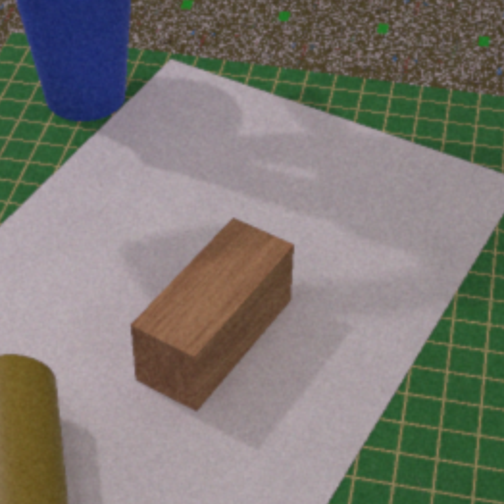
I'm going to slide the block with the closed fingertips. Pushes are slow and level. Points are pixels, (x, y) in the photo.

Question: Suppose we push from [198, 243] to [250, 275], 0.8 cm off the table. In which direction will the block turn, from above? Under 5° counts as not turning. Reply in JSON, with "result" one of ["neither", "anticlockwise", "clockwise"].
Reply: {"result": "clockwise"}
